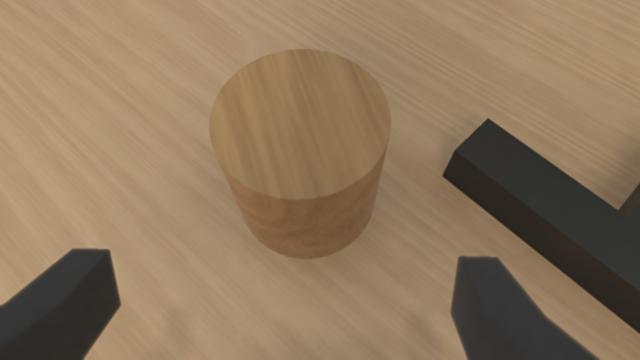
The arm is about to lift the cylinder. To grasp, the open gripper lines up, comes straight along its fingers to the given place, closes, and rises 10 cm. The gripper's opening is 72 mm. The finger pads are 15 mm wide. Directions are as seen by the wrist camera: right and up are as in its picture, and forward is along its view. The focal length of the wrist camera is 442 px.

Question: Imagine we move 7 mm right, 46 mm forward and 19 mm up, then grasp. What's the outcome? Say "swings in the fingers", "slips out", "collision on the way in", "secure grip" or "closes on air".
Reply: secure grip
